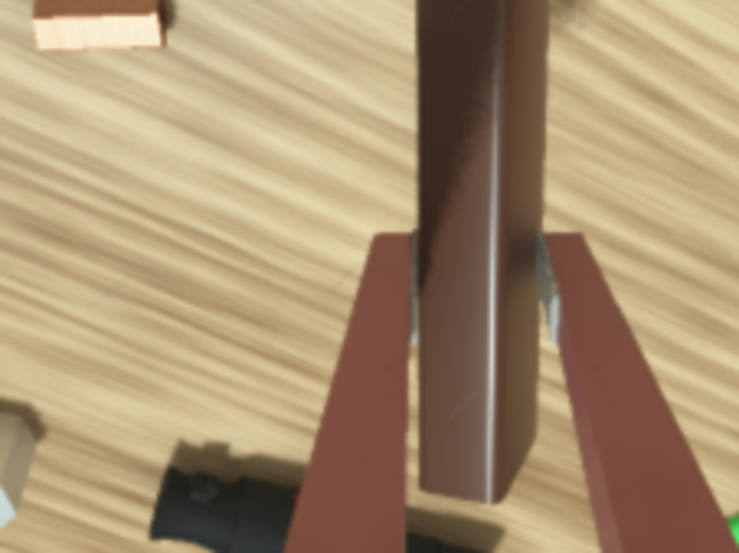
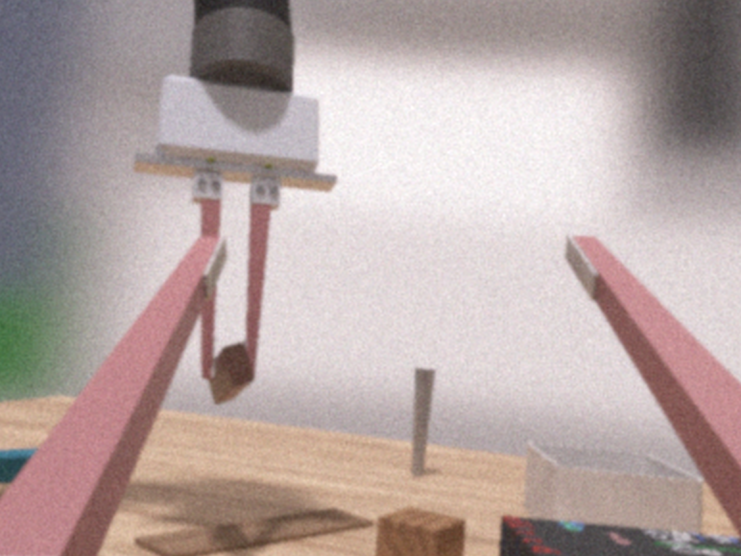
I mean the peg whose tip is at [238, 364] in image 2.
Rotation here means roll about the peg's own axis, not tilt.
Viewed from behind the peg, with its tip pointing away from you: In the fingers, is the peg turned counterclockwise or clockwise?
Clockwise
